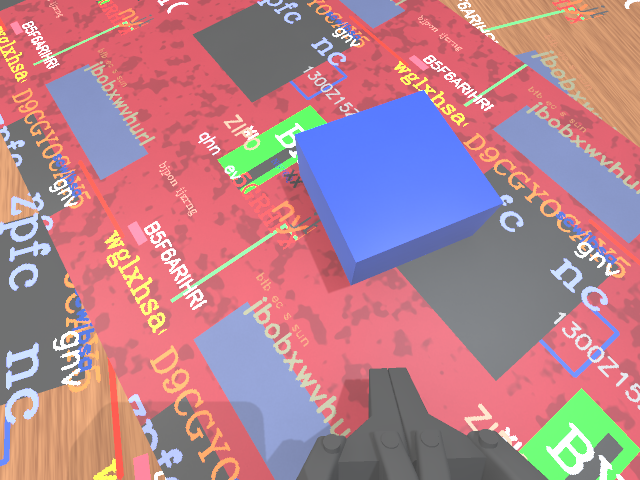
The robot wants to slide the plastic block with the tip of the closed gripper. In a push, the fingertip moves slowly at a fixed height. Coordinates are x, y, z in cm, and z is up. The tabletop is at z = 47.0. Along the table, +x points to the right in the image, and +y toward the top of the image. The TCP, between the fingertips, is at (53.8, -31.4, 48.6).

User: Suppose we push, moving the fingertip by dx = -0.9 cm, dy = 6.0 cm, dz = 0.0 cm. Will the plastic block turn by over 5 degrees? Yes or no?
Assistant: Yes

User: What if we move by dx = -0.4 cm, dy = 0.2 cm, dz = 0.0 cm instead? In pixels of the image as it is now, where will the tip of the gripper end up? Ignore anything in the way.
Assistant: (375, 385)
